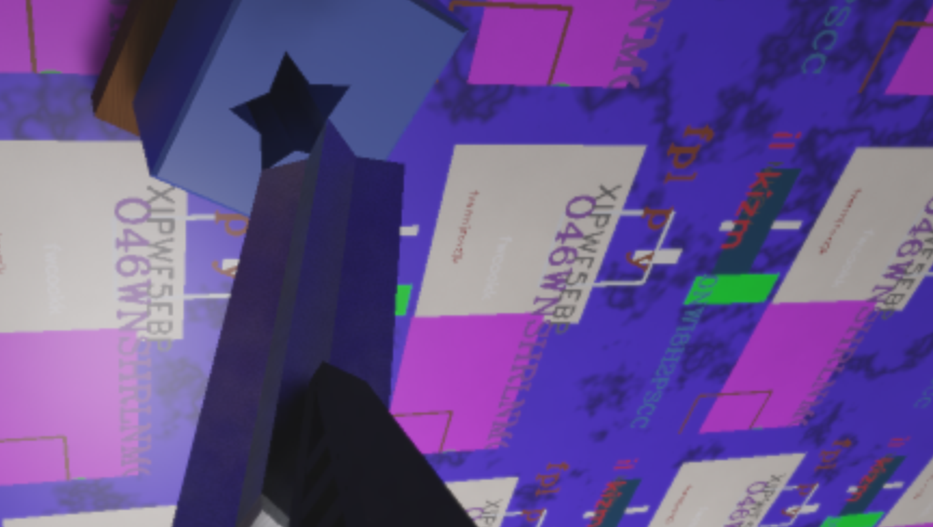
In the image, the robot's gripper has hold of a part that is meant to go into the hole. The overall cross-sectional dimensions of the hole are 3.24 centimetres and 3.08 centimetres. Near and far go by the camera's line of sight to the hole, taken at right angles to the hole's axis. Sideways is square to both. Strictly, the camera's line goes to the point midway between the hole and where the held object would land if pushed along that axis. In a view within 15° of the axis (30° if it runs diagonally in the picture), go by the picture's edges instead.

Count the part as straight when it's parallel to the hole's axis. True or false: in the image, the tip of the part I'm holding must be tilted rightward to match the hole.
False
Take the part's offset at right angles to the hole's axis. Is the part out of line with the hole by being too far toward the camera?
Yes
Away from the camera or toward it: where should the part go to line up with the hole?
Away from it
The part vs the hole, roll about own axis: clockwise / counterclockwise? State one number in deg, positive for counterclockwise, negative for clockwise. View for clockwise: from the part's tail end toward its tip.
1
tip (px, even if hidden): (334, 184)
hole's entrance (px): (292, 116)
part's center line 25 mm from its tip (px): (324, 250)
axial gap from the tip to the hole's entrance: 43 mm
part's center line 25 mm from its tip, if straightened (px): (365, 240)
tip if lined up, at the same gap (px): (333, 195)
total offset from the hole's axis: 3 mm
